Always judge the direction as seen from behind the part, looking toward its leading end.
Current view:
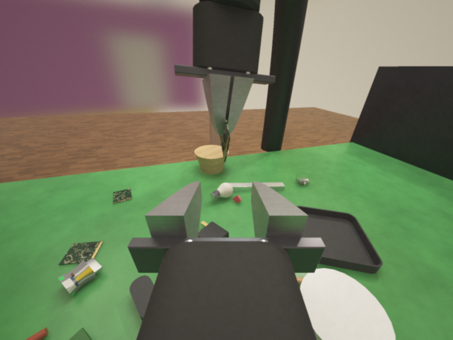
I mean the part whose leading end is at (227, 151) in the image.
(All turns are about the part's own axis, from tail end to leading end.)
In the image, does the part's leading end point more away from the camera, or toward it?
Toward
